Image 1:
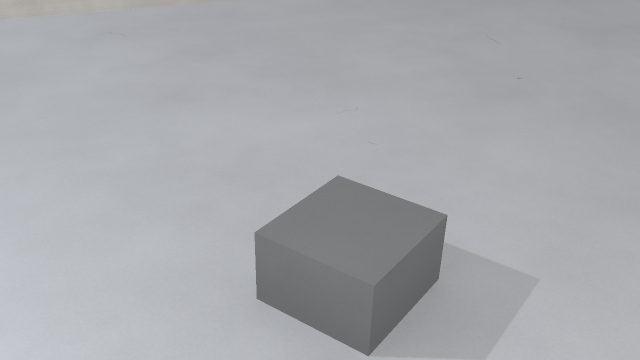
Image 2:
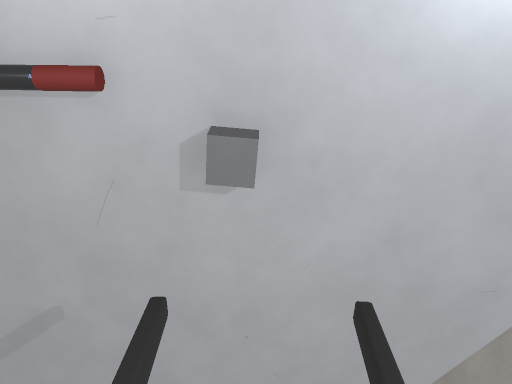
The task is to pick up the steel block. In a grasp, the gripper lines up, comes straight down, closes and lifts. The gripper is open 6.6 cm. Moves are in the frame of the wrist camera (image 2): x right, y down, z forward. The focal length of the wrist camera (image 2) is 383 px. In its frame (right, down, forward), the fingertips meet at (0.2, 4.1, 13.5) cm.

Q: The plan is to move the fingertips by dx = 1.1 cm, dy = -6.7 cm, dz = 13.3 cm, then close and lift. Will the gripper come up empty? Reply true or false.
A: true
